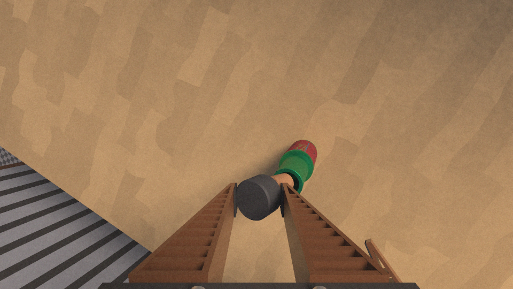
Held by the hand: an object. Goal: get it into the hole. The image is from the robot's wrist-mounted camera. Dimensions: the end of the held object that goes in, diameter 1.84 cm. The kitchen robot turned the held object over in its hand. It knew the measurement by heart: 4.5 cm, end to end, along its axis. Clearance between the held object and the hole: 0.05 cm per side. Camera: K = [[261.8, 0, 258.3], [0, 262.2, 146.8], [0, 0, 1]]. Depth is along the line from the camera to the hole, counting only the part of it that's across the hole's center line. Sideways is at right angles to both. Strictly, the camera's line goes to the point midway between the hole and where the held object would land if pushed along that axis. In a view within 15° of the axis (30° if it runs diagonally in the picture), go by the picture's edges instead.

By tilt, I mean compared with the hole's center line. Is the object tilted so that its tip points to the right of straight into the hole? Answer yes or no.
yes
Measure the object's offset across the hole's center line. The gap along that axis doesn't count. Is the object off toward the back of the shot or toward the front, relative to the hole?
Toward the front
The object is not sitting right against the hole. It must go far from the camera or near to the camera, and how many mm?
Far from the camera, by 3.6 mm.
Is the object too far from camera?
No
